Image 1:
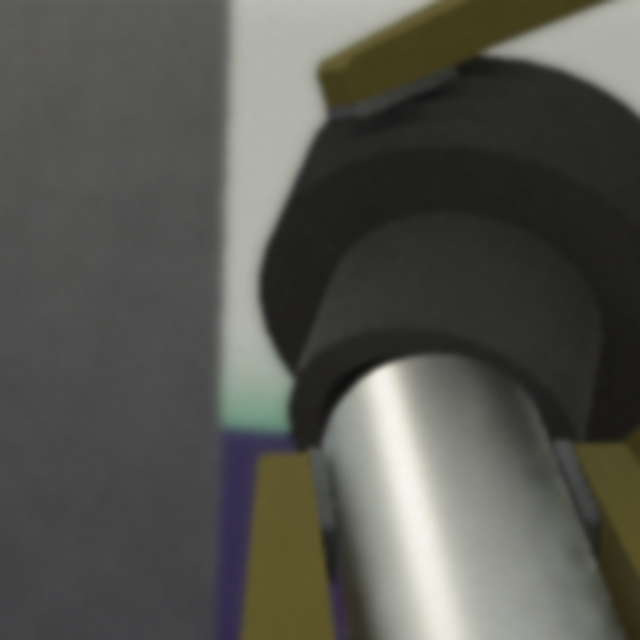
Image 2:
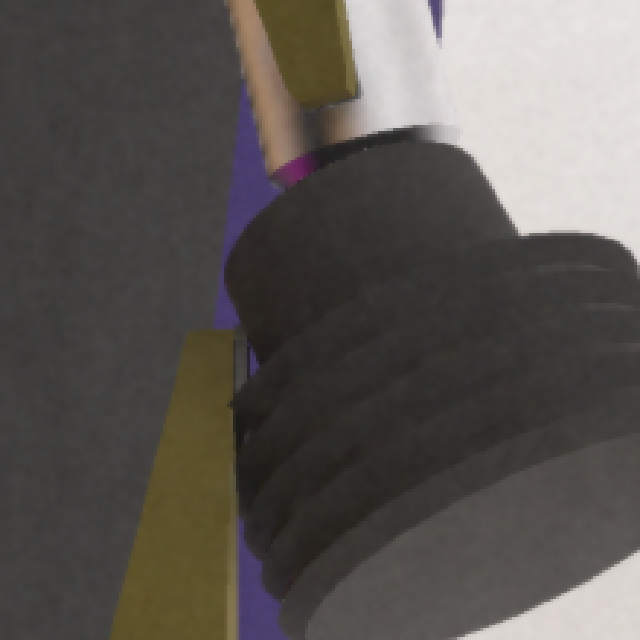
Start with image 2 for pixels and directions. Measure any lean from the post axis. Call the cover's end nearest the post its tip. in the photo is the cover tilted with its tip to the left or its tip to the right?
left

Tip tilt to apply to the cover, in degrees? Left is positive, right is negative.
-12°

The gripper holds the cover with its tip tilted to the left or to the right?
The tip is tilted to the left.

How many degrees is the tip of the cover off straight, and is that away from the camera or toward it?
21°, away from the camera

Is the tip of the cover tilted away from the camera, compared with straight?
Yes

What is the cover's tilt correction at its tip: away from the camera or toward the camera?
The tip needs 21° toward the camera.

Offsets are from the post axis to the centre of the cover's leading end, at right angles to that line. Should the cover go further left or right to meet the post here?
right
